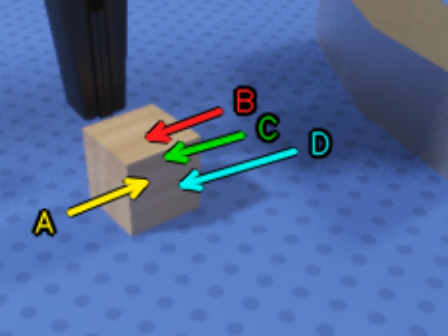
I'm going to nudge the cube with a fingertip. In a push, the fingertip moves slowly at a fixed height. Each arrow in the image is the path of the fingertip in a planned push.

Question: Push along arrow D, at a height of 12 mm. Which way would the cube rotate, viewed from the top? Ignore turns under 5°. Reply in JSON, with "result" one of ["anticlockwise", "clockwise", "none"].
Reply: {"result": "clockwise"}
